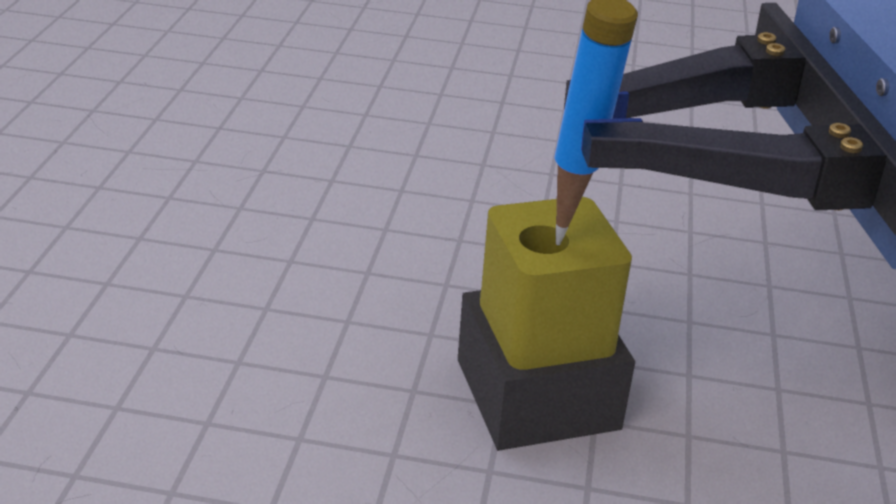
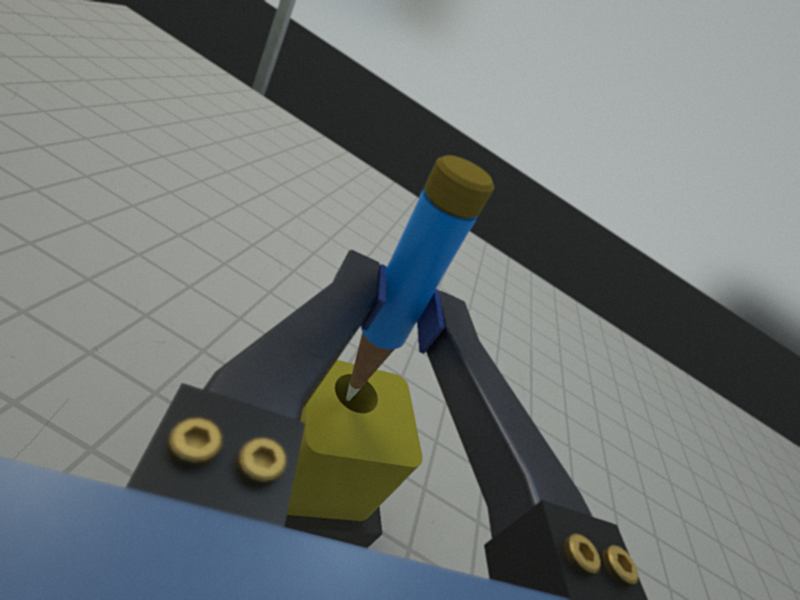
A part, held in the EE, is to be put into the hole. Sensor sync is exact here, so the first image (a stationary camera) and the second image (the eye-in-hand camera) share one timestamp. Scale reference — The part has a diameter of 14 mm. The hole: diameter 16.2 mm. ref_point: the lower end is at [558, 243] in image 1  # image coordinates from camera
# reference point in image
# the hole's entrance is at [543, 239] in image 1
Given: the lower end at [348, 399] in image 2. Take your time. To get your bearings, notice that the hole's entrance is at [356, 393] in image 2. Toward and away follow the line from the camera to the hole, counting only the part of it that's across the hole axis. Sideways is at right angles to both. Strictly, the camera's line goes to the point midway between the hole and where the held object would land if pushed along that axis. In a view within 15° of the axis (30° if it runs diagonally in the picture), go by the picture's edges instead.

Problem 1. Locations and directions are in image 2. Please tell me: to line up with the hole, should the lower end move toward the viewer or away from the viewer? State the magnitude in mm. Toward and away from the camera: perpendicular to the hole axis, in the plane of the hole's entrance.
away, 5 mm

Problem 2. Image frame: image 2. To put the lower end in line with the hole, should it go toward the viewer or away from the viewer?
away

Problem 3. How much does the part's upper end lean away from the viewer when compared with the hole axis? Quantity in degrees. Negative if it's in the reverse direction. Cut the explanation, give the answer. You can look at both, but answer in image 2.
-4.9

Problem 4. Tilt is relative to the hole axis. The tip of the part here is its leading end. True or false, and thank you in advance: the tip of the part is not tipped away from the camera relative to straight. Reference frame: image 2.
False

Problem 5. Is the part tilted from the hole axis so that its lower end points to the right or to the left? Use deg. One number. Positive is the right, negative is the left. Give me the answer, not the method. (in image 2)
5.1
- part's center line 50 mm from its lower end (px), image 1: [588, 114]
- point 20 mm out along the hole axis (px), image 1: [550, 186]
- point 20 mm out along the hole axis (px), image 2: [383, 355]
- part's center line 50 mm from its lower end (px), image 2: [405, 288]
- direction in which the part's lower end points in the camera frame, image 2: [-0.37, 0.72, 0.59]
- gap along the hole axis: 0 mm
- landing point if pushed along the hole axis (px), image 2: [347, 399]
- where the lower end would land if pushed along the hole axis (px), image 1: [557, 244]
